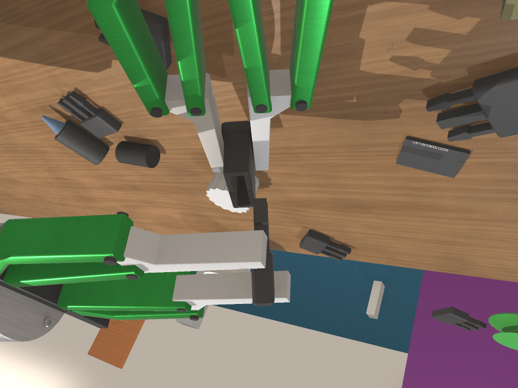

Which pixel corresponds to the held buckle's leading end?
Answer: [260, 201]
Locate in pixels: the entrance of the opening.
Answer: [240, 191]
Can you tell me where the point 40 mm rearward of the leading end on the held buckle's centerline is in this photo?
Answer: [264, 299]
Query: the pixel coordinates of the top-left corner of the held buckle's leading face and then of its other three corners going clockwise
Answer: [252, 198], [266, 197], [267, 204], [256, 204]
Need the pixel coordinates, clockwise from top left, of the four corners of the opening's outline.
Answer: [229, 176], [243, 175], [250, 205], [237, 206]
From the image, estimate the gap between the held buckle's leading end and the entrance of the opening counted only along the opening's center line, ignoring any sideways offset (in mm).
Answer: 14.5 mm
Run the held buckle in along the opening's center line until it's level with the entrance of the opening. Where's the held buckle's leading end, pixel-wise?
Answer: [260, 171]
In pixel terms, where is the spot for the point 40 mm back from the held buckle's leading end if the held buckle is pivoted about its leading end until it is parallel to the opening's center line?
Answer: [263, 296]
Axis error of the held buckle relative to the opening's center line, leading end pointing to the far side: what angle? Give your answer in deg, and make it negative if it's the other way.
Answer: -21.3
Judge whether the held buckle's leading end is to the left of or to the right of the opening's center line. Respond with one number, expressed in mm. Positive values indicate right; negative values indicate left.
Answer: 8.9
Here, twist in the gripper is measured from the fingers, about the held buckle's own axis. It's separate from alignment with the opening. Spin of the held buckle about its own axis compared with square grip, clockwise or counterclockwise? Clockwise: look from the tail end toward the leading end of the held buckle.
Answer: Clockwise
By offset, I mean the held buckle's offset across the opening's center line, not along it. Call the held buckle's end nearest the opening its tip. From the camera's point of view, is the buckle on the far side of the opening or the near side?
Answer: The near side
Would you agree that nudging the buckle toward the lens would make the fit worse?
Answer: Yes
